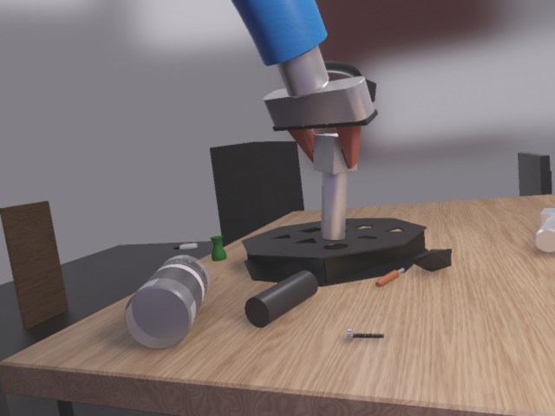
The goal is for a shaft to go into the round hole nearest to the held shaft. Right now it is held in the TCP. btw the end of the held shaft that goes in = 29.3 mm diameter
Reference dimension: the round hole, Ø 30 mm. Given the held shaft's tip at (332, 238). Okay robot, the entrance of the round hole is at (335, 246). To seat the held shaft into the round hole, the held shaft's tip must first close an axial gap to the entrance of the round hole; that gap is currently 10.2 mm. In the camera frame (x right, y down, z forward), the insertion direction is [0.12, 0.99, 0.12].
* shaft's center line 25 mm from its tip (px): (333, 218)
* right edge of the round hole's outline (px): (348, 245)
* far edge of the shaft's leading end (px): (332, 234)
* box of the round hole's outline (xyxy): [323, 243, 348, 249]
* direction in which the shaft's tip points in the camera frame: [0.00, 0.97, 0.24]
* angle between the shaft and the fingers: 28°
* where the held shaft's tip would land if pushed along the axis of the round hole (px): (333, 246)
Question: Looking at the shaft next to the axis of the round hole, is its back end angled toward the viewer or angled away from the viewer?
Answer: toward
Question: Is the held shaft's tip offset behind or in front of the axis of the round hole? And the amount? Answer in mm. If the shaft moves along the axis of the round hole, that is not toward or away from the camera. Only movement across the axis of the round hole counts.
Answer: Unclear from this view: somewhere between 10 mm in front and 13 mm behind. I'd look again from closer, or from another side.
